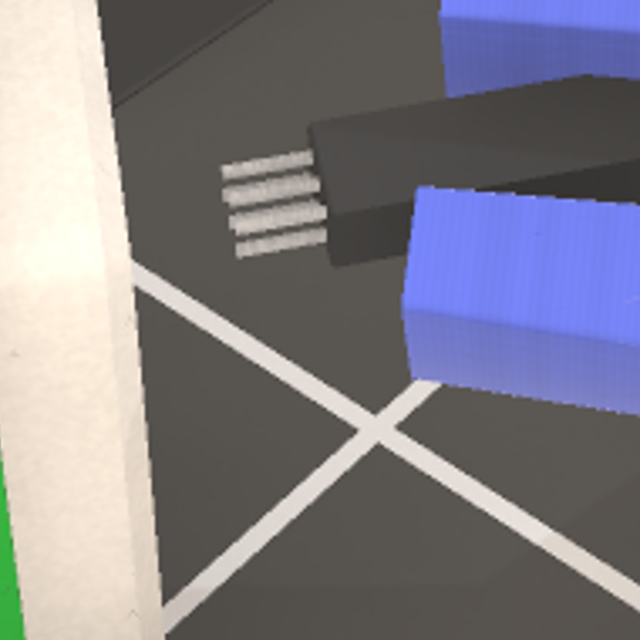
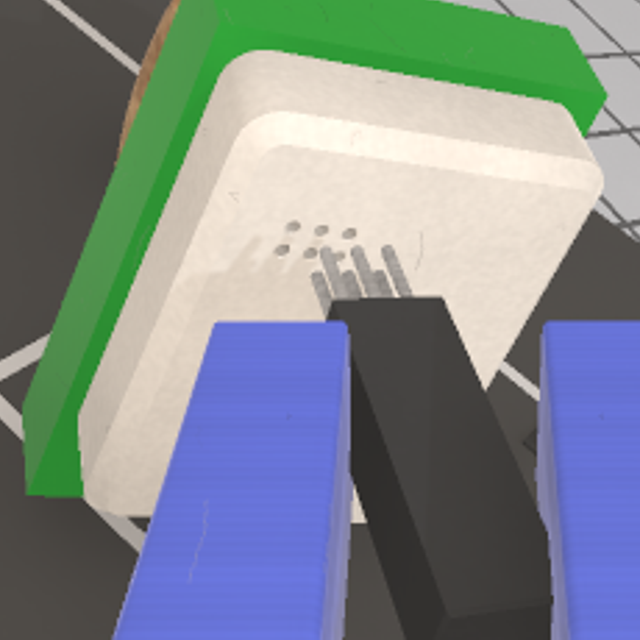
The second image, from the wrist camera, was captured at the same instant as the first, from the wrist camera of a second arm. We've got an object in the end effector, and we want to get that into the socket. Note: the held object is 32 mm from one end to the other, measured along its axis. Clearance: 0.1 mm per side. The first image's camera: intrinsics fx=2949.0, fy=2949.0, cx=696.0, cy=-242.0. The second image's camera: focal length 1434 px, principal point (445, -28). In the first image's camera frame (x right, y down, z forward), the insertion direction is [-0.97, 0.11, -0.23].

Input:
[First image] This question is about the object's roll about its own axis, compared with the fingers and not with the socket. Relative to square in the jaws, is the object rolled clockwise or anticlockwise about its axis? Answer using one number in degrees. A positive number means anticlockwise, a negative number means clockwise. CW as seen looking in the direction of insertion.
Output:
-18

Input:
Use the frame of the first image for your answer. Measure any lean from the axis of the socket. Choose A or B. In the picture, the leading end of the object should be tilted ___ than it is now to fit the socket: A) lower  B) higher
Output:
B

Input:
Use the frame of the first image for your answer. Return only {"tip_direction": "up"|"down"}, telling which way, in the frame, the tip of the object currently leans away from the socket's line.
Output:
{"tip_direction": "down"}

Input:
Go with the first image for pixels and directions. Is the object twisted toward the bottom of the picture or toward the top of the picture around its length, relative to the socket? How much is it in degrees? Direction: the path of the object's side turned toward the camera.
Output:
down, 7°

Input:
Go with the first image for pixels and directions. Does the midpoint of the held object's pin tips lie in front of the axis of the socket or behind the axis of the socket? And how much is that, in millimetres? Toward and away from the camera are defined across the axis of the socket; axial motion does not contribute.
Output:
in front, 4 mm

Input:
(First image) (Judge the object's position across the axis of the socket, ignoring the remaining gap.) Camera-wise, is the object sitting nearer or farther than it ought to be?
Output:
nearer

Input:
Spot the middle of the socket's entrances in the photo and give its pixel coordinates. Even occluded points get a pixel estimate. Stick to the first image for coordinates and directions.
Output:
(128, 269)

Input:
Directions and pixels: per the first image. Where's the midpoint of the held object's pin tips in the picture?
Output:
(229, 211)

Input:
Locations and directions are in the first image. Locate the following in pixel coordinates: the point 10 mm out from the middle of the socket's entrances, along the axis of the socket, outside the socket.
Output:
(268, 249)

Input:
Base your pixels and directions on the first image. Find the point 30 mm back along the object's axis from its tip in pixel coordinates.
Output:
(634, 138)

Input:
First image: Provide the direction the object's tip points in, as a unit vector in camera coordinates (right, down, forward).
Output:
[-0.95, 0.14, -0.27]

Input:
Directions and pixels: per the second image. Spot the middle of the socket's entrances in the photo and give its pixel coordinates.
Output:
(316, 243)

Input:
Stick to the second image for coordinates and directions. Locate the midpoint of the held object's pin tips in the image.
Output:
(352, 262)

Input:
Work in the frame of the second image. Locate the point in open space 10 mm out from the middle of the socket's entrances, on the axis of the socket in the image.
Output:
(343, 333)

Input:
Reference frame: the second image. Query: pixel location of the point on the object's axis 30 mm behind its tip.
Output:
(488, 611)

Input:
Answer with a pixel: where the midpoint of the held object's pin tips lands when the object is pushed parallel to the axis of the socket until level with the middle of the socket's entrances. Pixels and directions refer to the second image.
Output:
(331, 198)

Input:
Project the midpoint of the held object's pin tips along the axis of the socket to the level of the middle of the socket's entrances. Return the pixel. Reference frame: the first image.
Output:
(124, 226)
